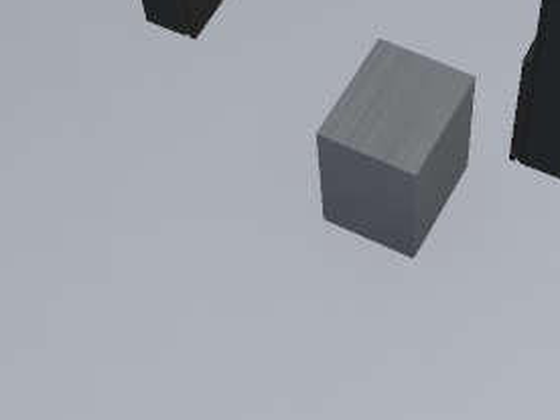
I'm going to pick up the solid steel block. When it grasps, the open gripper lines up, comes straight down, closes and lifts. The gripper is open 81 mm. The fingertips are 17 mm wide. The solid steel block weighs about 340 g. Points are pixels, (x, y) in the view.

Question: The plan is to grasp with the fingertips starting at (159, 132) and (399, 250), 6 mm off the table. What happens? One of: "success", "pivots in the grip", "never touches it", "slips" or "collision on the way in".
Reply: collision on the way in
